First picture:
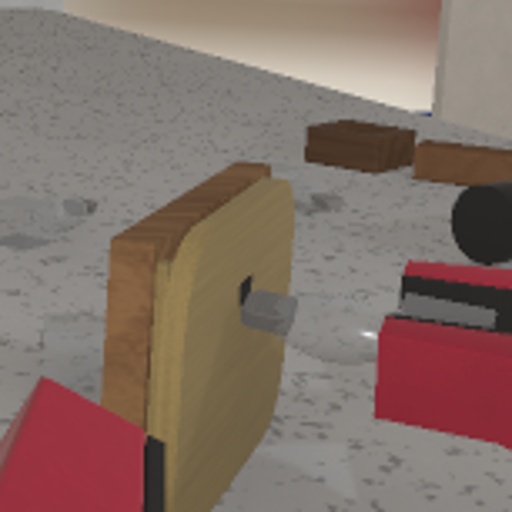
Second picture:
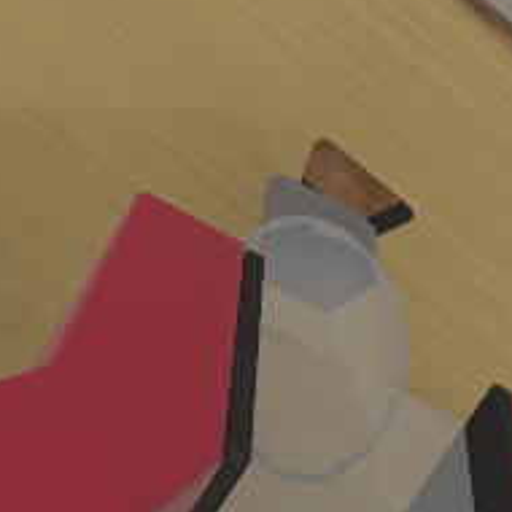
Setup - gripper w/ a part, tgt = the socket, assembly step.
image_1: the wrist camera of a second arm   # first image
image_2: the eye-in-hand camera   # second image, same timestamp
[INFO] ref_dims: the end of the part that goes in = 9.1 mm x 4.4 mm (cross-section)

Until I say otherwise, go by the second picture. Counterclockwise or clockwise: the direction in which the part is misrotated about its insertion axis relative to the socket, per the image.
counterclockwise
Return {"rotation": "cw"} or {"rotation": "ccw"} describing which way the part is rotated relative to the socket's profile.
{"rotation": "ccw"}
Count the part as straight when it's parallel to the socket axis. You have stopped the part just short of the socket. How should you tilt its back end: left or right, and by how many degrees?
Right, 1.5°
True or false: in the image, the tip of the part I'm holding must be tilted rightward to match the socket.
False
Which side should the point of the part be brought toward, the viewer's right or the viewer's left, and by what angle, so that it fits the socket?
The viewer's left, 1.5°
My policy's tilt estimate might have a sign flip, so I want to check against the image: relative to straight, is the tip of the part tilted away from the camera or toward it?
The tip is tilted toward the camera.
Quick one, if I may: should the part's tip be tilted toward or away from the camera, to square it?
Away
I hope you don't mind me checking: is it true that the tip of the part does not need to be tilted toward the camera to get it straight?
Yes
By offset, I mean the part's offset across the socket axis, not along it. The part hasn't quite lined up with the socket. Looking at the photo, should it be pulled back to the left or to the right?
It should be pulled back to the right.
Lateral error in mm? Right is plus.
-2.9 mm
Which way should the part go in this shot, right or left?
It should go right.
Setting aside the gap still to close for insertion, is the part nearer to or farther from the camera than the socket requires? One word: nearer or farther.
farther
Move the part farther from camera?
No
